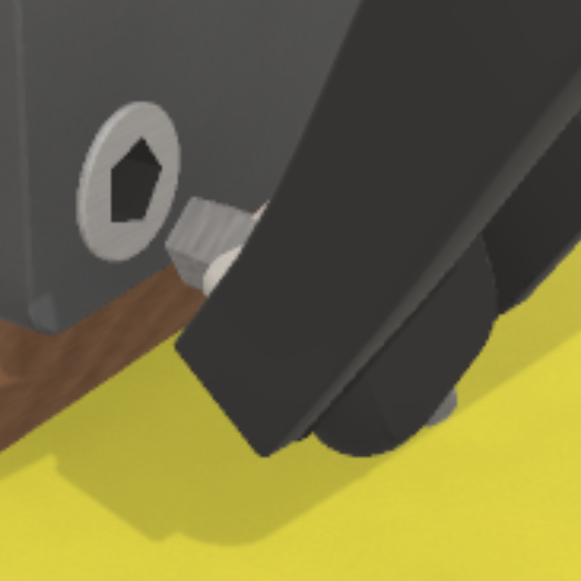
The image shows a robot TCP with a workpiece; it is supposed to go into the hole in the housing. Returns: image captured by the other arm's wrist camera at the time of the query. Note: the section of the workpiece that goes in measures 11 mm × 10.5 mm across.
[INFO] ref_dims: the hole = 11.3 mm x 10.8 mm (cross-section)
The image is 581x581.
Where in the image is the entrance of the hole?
[134, 183]
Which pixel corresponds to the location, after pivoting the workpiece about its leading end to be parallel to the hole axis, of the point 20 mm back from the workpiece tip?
[338, 277]
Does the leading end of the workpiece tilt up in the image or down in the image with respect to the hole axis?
Up
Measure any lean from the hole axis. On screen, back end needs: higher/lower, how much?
Higher, 5°
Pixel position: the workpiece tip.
[195, 236]
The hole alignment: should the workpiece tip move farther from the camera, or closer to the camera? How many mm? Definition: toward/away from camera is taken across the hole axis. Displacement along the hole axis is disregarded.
2.2 mm closer
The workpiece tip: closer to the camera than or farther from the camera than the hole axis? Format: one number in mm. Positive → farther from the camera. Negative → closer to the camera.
2.2
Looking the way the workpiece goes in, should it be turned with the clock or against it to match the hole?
With it
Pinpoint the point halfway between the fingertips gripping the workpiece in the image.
[356, 329]
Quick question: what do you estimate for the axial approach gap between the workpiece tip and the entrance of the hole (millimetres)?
9.2
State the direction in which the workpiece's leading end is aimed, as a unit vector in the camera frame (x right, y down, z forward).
[-0.68, -0.26, 0.68]
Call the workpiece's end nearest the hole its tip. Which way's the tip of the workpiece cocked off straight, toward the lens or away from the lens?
Away
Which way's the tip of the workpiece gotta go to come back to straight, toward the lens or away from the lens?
Toward
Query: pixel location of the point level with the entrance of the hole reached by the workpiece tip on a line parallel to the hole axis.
[134, 218]
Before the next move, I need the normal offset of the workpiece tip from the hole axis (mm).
4.7
